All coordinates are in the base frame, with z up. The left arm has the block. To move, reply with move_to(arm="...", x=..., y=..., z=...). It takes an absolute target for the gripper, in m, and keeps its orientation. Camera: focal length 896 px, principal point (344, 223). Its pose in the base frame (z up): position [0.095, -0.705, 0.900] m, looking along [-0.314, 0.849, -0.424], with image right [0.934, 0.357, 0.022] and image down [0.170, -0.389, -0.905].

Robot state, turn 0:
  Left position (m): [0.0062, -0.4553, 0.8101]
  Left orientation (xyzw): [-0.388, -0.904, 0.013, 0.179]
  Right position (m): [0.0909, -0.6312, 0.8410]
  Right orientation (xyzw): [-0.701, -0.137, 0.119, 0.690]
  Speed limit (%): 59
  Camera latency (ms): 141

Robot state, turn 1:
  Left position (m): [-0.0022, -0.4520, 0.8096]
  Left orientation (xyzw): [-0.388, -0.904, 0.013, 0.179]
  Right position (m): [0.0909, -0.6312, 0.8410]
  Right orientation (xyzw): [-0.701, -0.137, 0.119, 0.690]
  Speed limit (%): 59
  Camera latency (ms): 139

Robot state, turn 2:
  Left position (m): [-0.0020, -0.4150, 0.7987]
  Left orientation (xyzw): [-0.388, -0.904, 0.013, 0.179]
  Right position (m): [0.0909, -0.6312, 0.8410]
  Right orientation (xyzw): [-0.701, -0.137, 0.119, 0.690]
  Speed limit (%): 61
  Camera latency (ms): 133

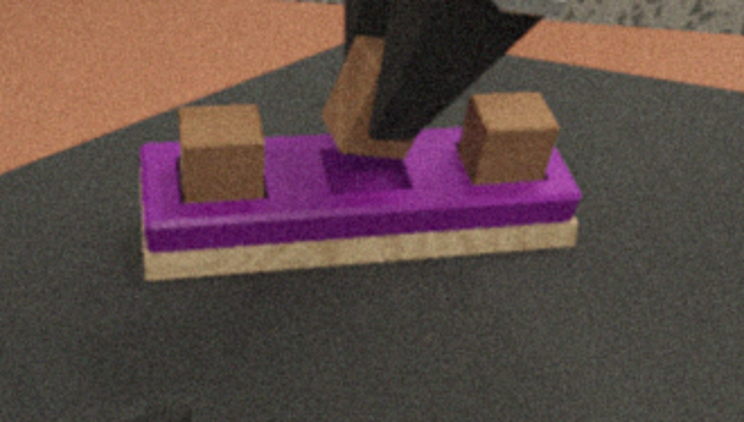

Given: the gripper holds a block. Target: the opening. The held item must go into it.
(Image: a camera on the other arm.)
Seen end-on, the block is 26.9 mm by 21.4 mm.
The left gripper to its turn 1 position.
move_to(arm="left", x=-0.0022, y=-0.4520, z=0.8096)
